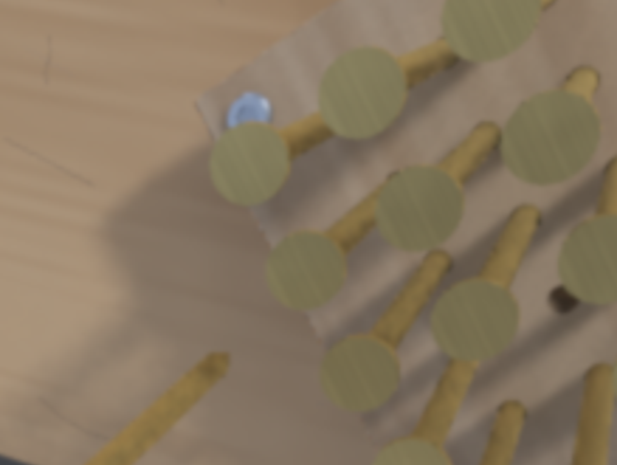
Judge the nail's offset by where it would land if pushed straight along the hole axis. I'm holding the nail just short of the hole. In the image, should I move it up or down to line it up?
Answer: up
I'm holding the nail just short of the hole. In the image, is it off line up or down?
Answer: down
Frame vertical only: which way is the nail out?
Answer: Toward the bottom
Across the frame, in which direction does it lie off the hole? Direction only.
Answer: left
